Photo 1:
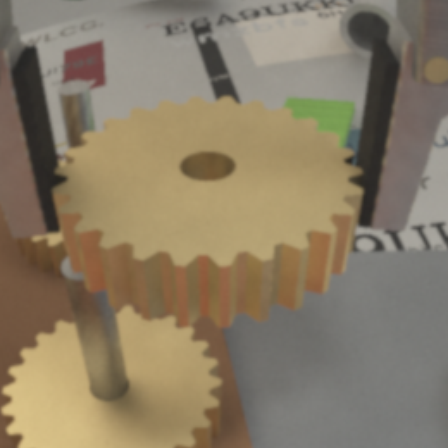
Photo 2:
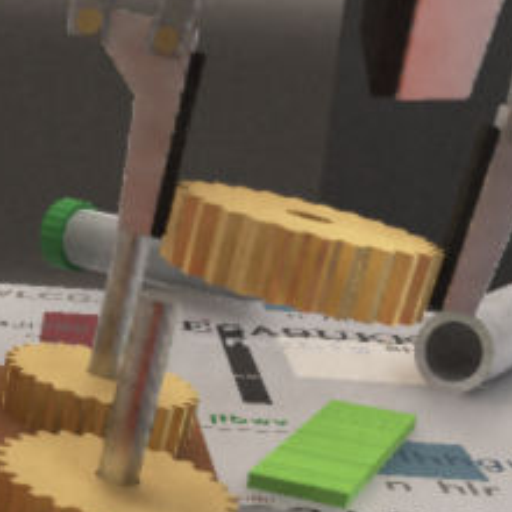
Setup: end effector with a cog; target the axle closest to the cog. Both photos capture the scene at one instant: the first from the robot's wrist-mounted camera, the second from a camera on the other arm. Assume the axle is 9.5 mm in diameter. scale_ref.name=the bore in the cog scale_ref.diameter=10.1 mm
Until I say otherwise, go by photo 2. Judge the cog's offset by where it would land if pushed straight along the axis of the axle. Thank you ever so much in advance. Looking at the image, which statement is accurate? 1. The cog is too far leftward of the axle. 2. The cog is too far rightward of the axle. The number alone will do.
2
